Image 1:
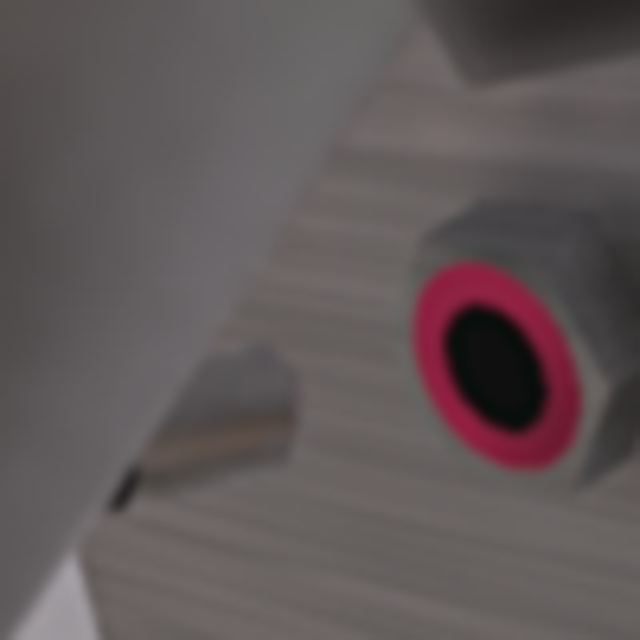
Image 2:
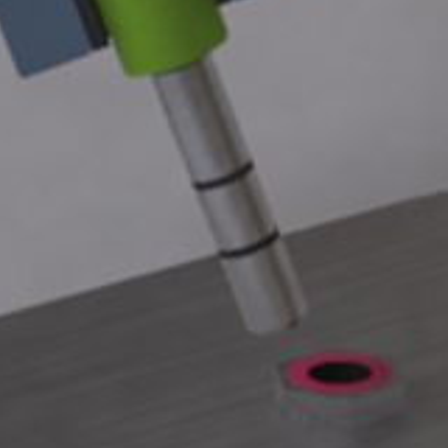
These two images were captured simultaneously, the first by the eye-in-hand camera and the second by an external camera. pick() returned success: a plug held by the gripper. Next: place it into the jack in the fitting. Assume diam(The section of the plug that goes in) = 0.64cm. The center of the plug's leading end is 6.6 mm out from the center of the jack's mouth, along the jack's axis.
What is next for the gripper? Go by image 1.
Swing the plug's rear end 19° toward the bottom of the picture and 5° nearer to the camera, pivoting on its leading end. Shift the plug 3.9 mm toward the bottom of the picture and 5.8 mm nearer to the camera. Then slide it straight in.
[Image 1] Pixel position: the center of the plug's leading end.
[283, 405]
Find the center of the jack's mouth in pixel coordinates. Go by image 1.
[495, 368]
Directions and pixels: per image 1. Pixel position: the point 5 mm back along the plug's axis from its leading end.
[187, 427]
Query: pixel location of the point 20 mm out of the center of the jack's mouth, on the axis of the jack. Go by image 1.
[165, 579]
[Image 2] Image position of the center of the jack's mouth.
[339, 373]
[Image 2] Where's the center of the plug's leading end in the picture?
[280, 326]
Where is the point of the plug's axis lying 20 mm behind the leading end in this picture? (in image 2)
[211, 144]
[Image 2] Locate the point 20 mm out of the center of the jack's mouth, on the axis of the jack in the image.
[338, 185]
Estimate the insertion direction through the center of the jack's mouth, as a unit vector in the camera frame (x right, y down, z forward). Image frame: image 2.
[0.01, 0.90, 0.43]
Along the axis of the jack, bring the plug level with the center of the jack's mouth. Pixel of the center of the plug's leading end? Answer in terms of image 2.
[281, 388]
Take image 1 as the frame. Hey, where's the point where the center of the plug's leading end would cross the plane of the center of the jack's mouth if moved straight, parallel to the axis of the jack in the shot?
[387, 339]
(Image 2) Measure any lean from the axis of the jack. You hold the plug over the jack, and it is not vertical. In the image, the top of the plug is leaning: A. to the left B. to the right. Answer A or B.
A
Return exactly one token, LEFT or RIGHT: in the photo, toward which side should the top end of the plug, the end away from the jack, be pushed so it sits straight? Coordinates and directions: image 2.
RIGHT
